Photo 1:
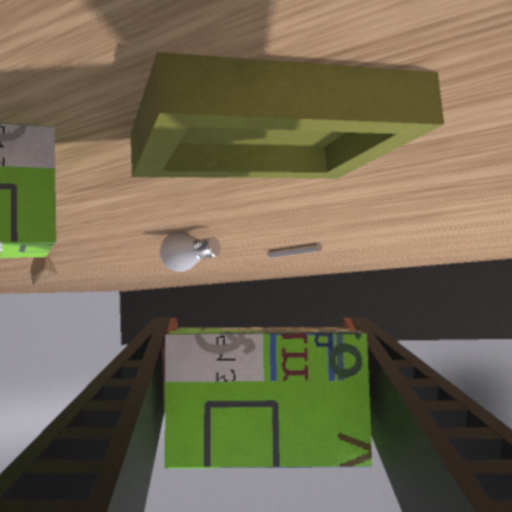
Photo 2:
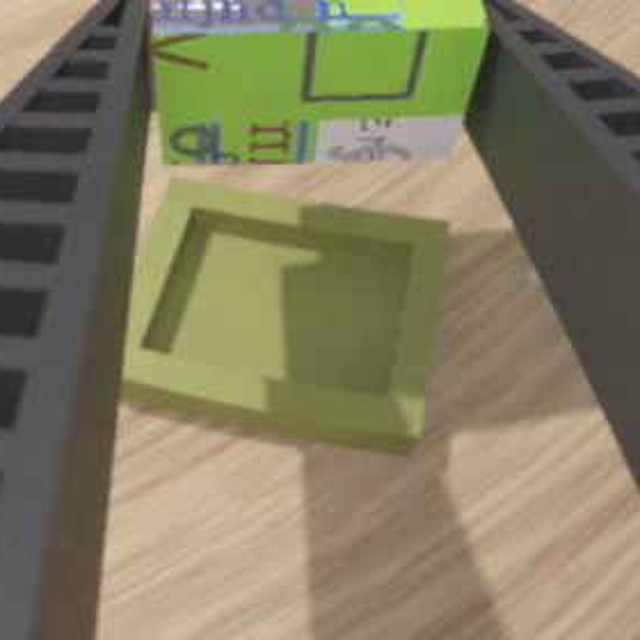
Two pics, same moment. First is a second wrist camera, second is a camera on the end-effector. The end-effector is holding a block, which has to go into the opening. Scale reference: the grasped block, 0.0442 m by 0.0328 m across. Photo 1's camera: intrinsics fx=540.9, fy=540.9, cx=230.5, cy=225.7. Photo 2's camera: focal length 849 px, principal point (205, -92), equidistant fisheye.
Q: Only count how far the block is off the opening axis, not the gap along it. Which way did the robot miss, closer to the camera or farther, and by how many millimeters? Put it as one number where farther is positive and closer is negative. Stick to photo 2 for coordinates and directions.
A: +17.2 mm
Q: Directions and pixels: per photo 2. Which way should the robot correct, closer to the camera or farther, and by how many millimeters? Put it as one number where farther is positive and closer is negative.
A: -17.2 mm
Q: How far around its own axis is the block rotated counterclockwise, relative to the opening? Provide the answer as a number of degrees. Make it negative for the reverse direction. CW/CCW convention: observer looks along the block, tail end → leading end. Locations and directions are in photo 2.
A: +16
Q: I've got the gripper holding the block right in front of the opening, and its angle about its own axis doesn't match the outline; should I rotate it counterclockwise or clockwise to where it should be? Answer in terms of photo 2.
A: Rotate it 16° clockwise.
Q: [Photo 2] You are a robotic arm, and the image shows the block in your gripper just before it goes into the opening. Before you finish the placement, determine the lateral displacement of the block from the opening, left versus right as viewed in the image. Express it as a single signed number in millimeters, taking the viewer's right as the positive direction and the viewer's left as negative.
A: +2.3 mm
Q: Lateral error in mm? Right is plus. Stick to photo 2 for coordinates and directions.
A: 2.3 mm
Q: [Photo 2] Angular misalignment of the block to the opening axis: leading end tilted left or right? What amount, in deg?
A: 3° left
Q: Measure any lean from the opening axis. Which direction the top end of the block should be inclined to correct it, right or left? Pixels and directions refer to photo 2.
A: It should be inclined to the left.
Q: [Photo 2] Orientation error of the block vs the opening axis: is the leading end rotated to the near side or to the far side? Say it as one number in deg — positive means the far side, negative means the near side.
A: 0
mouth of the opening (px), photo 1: (270, 153)
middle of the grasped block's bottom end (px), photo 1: (261, 329)
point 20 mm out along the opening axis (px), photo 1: (276, 240)
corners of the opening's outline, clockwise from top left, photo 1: (189, 126), (397, 133), (326, 172), (161, 171)
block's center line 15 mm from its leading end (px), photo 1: (262, 391)
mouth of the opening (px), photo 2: (282, 297)
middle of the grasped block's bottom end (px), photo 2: (300, 85)
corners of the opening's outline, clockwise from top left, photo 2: (192, 205), (413, 243), (387, 398), (138, 347)
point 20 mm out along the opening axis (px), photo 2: (283, 240)
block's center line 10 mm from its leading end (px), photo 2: (304, 42)
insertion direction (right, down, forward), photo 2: [0.06, 0.82, 0.57]
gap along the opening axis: 40.4 mm
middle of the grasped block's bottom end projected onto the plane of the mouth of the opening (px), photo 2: (296, 223)
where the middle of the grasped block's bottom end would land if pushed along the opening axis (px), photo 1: (251, 172)
